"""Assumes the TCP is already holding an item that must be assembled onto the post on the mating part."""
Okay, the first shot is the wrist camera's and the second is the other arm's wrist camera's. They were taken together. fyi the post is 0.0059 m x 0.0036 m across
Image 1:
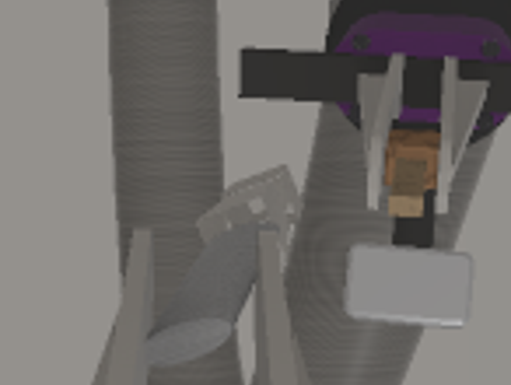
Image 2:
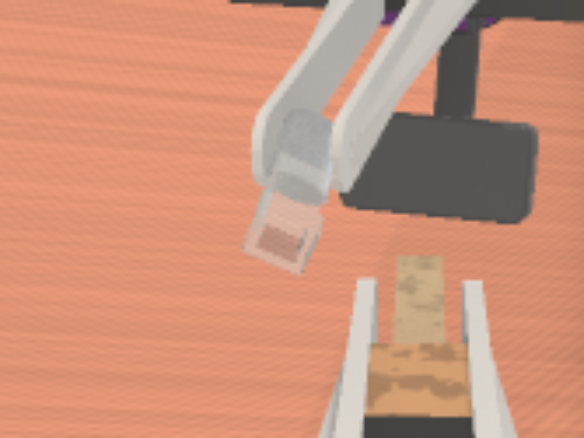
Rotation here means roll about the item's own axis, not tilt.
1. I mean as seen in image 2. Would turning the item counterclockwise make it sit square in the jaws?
Yes
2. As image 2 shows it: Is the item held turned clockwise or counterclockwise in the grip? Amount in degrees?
24° clockwise
